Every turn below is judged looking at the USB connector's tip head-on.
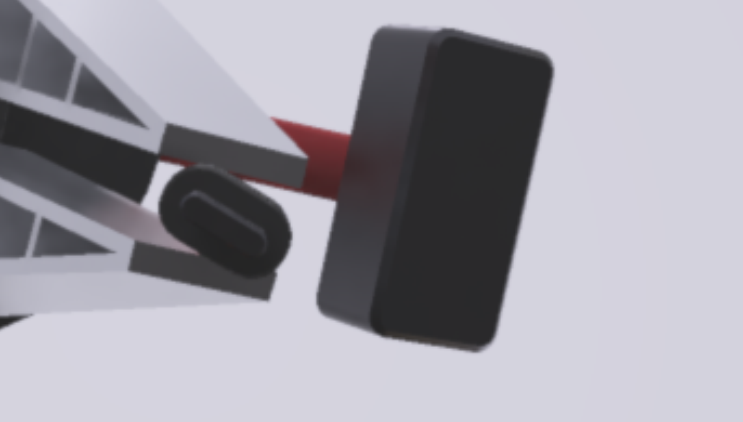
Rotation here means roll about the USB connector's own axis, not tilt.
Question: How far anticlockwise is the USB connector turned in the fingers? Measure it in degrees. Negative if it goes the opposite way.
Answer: -16.3
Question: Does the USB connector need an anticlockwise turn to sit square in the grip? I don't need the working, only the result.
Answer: yes
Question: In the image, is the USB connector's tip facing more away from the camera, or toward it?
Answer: toward
